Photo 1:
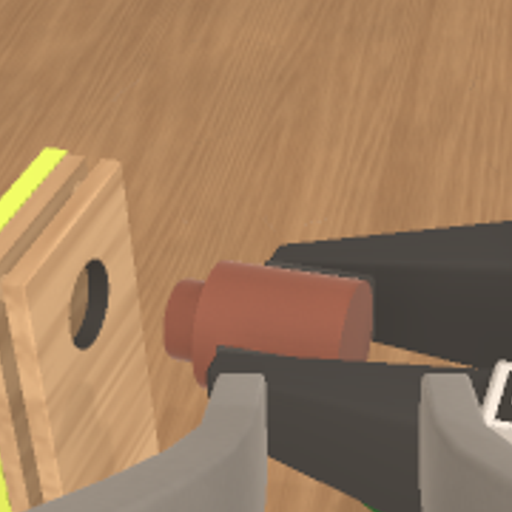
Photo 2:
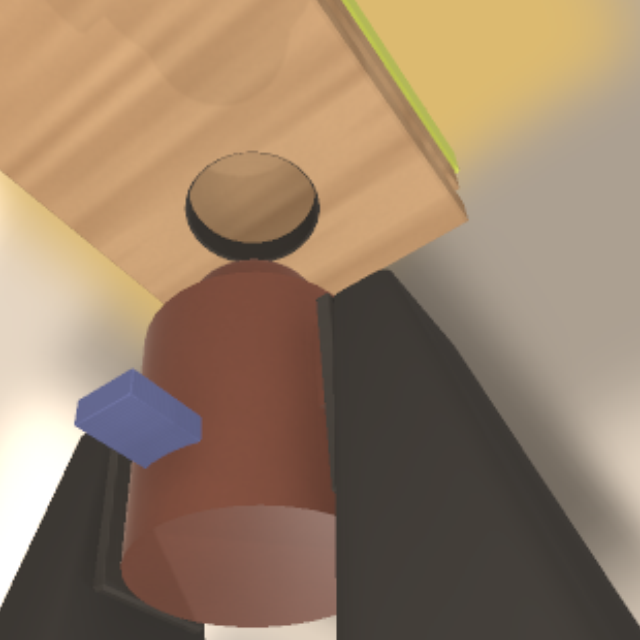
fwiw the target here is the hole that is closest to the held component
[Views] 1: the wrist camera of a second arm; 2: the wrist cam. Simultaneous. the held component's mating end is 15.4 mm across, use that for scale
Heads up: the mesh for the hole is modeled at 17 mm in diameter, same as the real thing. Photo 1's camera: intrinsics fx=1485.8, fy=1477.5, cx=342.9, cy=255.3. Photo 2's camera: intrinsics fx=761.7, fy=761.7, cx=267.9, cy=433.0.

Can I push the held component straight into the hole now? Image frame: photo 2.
Yes. It's lined up and straight, so push it straight in.
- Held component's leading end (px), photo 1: (178, 318)
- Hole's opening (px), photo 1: (89, 304)
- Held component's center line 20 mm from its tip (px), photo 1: (279, 334)
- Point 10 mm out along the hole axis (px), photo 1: (138, 312)
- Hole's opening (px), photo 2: (252, 211)
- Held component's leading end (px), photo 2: (253, 307)
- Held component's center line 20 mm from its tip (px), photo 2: (255, 446)
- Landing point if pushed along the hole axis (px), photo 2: (252, 211)
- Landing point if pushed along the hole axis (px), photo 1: (89, 304)
